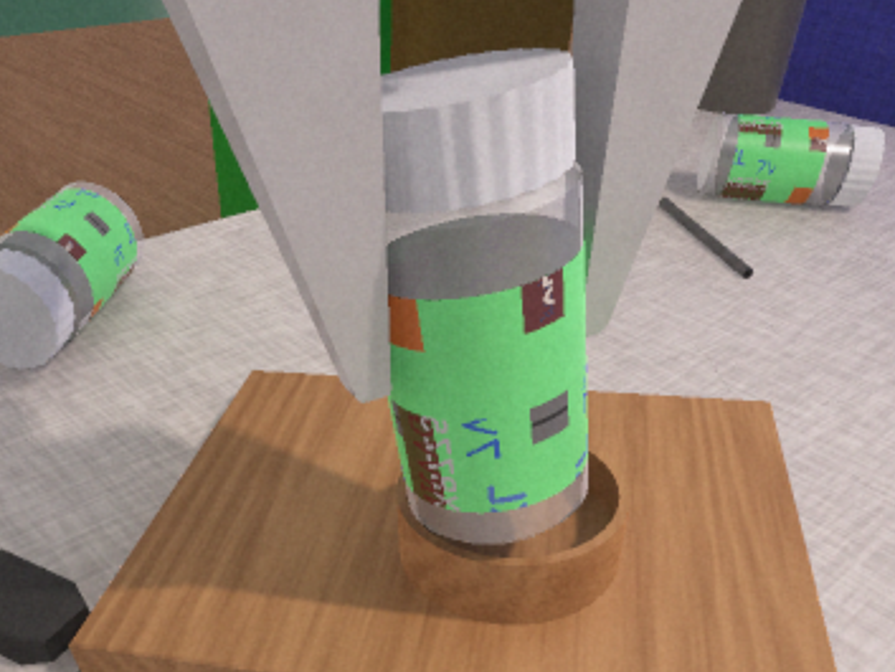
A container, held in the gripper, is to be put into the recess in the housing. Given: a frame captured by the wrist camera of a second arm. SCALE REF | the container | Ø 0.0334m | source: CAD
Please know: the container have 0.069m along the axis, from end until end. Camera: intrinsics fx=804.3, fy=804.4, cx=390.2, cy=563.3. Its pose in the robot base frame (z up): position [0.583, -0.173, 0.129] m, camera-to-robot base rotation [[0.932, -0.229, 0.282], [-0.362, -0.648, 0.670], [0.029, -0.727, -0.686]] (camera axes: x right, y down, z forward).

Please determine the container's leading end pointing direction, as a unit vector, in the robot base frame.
[0.17, -0.12, -0.98]
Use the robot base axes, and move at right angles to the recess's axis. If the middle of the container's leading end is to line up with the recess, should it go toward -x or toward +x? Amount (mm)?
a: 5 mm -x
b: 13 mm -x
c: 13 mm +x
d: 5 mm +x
d
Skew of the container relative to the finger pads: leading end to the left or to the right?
right
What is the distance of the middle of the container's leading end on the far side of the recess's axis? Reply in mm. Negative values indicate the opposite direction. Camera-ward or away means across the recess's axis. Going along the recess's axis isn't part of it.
-6
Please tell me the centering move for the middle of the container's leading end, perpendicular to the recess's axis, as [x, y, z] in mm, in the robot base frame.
[5.0, 3.8, 0.2]
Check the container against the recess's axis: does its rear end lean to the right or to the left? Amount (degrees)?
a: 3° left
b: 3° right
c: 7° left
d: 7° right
c
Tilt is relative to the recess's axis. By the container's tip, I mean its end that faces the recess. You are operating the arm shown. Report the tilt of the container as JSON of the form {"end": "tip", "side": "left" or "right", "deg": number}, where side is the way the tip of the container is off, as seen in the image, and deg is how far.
{"end": "tip", "side": "right", "deg": 7}
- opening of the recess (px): [511, 487]
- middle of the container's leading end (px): [497, 494]
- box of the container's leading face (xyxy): [420, 451, 577, 543]
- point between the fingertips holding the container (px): [479, 360]
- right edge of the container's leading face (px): [577, 489]
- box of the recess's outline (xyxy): [406, 429, 618, 558]
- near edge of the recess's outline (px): [508, 557]
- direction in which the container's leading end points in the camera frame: [0.17, 0.75, 0.64]
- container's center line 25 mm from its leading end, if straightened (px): [503, 375]
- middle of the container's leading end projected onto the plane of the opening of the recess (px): [497, 505]
